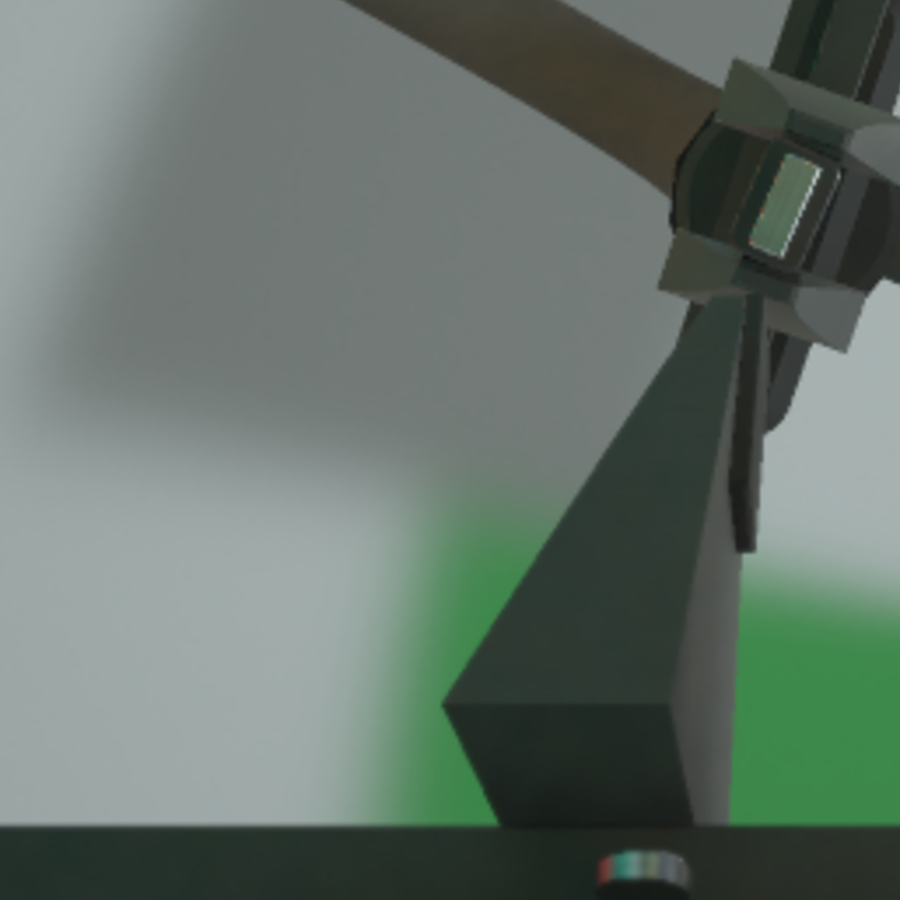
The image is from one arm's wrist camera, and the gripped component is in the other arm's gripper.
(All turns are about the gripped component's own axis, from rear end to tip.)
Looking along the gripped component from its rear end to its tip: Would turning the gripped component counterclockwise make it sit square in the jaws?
no
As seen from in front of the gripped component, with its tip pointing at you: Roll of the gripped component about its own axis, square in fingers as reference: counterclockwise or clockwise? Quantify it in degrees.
clockwise, 5°
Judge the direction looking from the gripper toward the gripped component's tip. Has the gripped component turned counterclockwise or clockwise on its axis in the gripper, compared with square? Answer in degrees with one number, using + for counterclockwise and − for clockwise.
5
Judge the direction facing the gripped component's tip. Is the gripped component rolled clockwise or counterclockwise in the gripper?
clockwise
